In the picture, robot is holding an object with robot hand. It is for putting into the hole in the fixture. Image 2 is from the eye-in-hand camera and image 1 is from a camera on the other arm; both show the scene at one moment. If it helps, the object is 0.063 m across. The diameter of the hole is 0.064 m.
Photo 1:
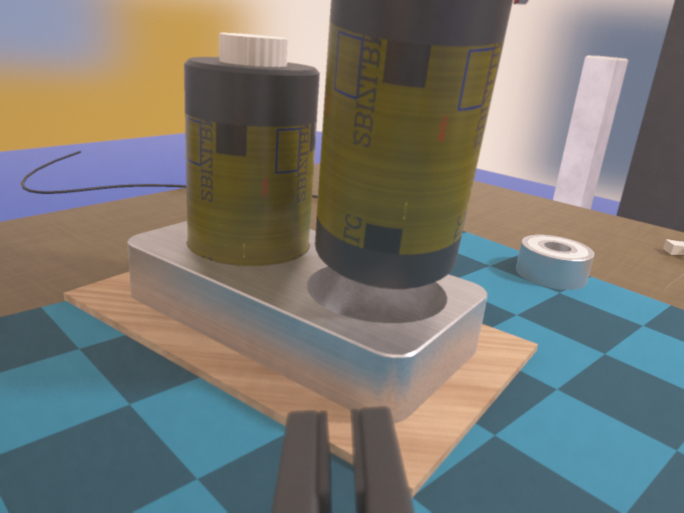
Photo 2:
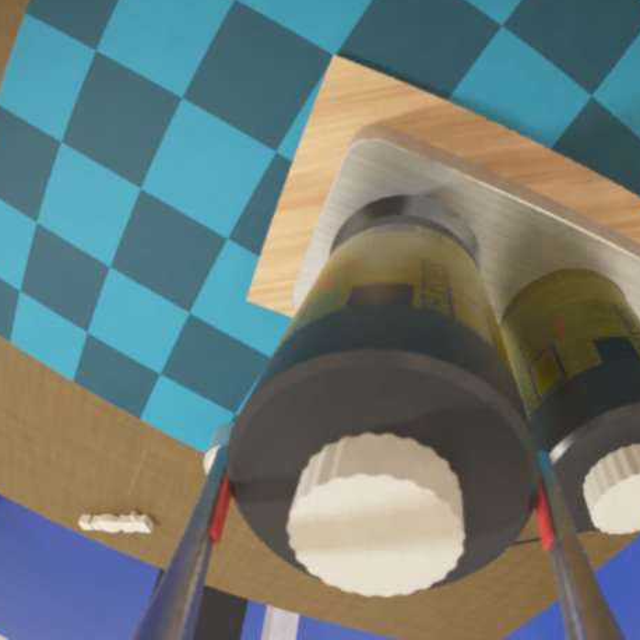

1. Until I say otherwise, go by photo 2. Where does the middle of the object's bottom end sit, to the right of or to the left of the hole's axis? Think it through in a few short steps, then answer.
Leading end at x=402, y=293, hole at x=405, y=267
Gap along the axis ≈ 18.0 mm
Pushed straight in, it lands at x=401, y=272
Its miss has a component of 3.4 px to the left
Scale that way ≈ 2.4 px/mm
Offset = 3.4 / 2.4 = 1.4 mm
Answer: Left

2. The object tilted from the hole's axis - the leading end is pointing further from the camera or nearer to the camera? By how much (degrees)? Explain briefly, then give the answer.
If it were straight, the object would be seen about 29° from end-on
It's seen about 20° from end-on
Its back end leans 29 - 20 = 9° nearer to the camera, so its leading end points further from the camera
Answer: Further, 9°

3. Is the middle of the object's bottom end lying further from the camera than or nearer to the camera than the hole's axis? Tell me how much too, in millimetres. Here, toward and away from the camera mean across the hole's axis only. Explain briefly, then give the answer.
Photo 2: leading end at x=402, y=293, hole at x=405, y=267
Photo 1: leading end at x=384, y=251, hole at x=376, y=289
Let g be the gap along the axis, d the offset away from photo 2's camera, and s the offset to the right in photo 2
s ≈ -1.4 mm
In photo 2 it looks 9.9 mm out along the axis: 0.44 g + 0.9 d + 0.01 s = 9.9
In photo 1 it looks 17.2 mm out along the axis: 0.91 g + 0.42 d + 0.04 s = 17.2
Solving: g = 17.9 mm, d = 2.3 mm
Answer: Further, 2.3 mm

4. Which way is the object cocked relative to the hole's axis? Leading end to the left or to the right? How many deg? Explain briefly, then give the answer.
Leading end at x=402, y=293
50 mm back along its center line: x=396, y=348
If it were straight, that would be at x=402, y=370
The difference has a component of 5.8 px to the left
At about 3.26 px/mm, that's 5.8 / 3.26 = 1.8 mm
Its back end leans asin(1.8 / 50) = 2° that way, so its leading end points to the right
Answer: Right, 2°
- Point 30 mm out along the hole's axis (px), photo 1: x=384, y=227
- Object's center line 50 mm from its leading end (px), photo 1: x=399, y=145
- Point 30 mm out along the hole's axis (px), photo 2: x=405, y=303
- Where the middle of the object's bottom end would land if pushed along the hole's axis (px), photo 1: x=380, y=287

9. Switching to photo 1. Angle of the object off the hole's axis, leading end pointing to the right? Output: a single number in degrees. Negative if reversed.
-1
